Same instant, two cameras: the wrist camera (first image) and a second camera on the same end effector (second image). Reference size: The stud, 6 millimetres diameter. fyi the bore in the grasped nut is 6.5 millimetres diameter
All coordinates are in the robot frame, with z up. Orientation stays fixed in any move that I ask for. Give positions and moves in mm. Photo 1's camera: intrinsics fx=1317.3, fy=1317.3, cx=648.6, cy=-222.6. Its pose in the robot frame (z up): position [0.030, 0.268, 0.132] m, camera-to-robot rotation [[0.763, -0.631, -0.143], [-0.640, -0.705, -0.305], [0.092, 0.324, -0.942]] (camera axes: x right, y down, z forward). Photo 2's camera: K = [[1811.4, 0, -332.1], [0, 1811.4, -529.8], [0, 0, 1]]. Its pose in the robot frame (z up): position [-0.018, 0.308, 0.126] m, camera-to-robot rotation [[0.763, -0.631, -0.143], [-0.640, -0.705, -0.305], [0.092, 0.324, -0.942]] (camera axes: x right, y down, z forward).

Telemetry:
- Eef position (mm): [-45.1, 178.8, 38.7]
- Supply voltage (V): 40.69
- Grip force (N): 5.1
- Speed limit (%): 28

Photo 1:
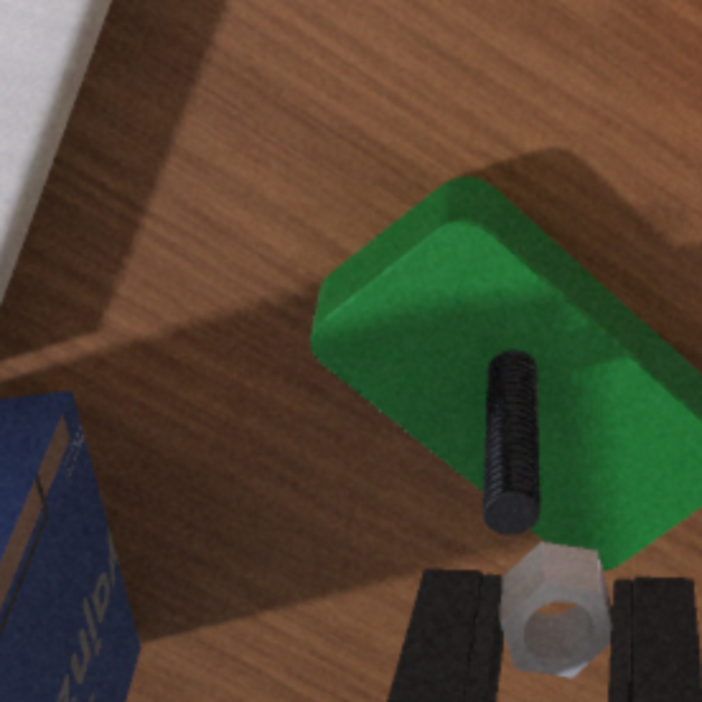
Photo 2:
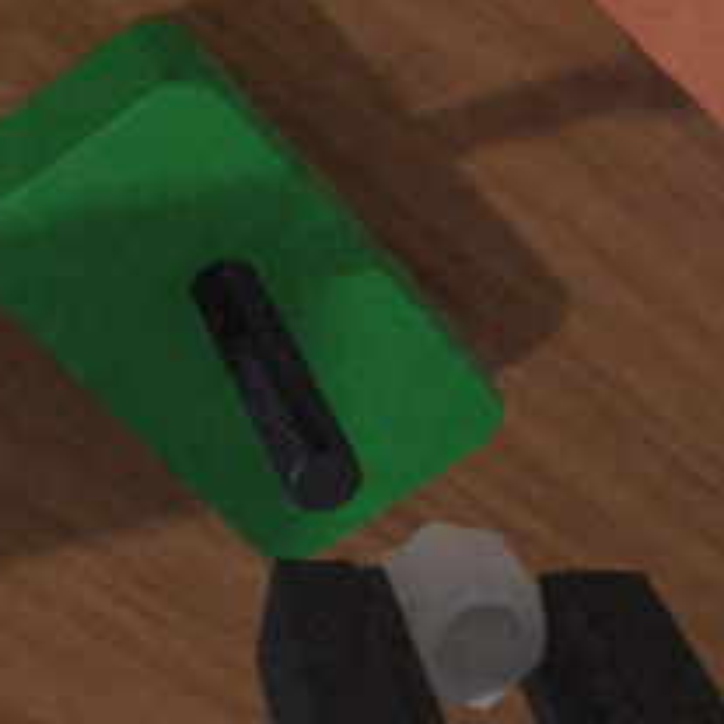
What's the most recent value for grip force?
5.1 N
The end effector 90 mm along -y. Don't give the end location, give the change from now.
[0.0, -90.0, 0.0]
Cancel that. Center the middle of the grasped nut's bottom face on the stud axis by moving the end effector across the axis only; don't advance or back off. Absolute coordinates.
[-48.3, 181.5, 38.7]
